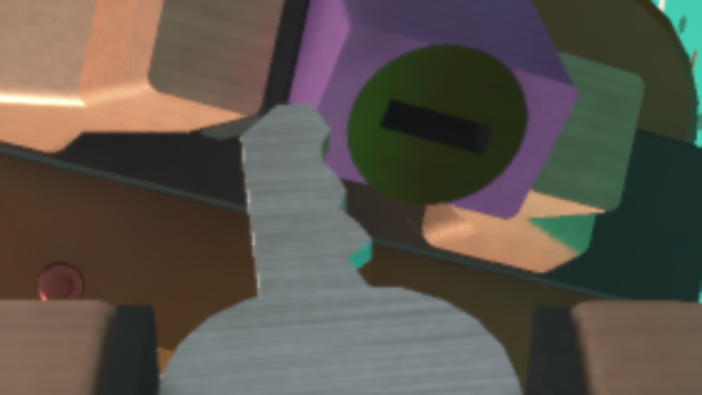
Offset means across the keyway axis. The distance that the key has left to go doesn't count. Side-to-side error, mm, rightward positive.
-10.1 mm
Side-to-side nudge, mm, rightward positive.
10.1 mm
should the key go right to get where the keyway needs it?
yes
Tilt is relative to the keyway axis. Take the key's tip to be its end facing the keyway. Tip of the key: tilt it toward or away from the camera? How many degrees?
Away, 11°
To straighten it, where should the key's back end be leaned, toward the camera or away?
It should be leaned toward the camera.
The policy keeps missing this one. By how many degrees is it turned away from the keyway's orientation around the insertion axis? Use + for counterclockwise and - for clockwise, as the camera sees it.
21°
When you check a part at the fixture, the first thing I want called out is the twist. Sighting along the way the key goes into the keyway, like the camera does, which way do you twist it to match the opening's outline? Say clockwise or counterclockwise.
clockwise
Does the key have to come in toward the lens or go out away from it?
out
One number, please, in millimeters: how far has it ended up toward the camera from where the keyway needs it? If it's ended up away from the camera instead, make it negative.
+6.1 mm
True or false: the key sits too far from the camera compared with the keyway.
False
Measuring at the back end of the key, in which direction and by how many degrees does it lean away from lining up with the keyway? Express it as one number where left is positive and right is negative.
+4°
